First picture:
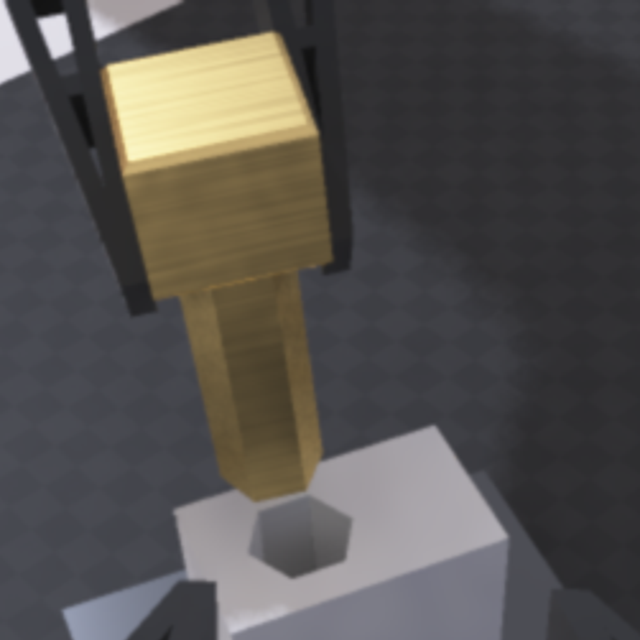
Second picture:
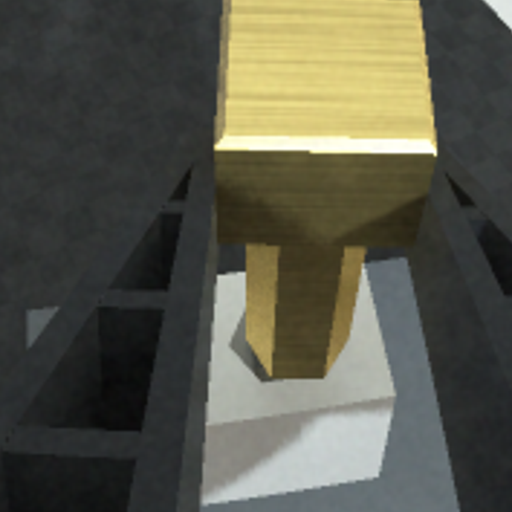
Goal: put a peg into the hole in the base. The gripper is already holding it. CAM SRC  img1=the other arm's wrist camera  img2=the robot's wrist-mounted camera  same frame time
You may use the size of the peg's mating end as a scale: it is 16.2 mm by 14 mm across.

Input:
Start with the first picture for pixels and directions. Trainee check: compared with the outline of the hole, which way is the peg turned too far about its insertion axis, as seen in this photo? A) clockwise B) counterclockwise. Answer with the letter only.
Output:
A
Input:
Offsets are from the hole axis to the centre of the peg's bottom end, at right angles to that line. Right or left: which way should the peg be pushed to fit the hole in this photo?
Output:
It should be pushed to the right.
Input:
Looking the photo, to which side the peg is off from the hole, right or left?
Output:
Left
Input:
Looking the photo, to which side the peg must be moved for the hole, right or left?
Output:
Right
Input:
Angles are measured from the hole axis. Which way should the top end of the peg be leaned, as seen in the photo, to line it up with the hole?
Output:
Right
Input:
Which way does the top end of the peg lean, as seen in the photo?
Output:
Left
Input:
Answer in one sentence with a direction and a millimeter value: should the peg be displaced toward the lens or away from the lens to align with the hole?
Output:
It should be displaced 5.5 mm toward the lens.
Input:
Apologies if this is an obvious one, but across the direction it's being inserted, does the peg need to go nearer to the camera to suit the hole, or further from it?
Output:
nearer
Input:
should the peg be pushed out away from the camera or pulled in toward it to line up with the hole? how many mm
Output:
pulled in toward the camera, 5.5 mm
